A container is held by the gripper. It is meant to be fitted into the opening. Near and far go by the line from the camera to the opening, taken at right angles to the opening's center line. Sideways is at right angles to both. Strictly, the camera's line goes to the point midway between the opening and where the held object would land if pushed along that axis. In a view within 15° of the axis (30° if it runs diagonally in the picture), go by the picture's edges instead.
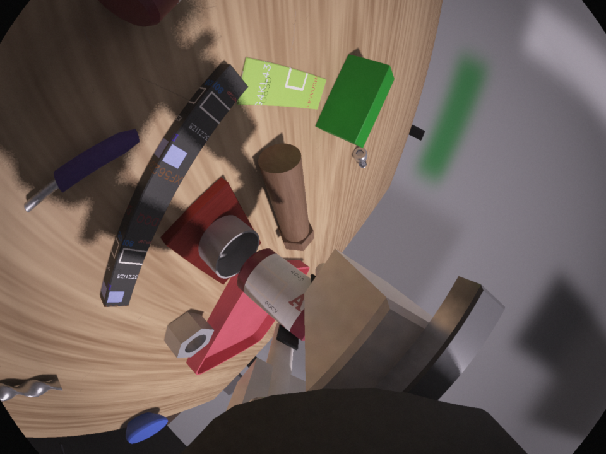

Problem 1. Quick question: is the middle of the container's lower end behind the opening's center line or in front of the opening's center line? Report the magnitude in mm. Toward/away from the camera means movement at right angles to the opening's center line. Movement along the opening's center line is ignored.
1.1 mm behind
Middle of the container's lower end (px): (253, 267)
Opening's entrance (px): (238, 255)
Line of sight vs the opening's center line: 61°
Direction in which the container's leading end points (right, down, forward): [-0.79, -0.51, 0.35]
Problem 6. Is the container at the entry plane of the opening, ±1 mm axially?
No
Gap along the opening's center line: 12.6 mm
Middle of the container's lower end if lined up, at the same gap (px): (252, 267)
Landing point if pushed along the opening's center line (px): (239, 255)
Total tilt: 0°
